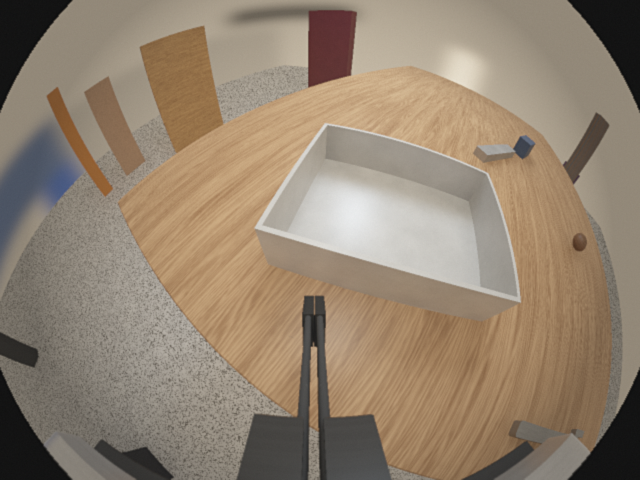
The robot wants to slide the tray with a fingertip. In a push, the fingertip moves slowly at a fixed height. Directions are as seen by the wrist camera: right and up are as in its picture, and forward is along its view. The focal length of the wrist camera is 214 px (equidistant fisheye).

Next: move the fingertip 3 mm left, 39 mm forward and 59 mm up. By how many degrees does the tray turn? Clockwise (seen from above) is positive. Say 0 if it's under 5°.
15

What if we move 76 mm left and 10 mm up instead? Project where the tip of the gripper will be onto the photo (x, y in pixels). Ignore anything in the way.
(207, 291)

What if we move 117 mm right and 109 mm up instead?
(463, 159)

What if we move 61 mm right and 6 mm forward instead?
(400, 305)

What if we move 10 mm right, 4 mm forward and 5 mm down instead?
(328, 316)

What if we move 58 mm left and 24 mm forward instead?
(242, 298)

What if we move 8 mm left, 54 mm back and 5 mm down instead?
(293, 361)
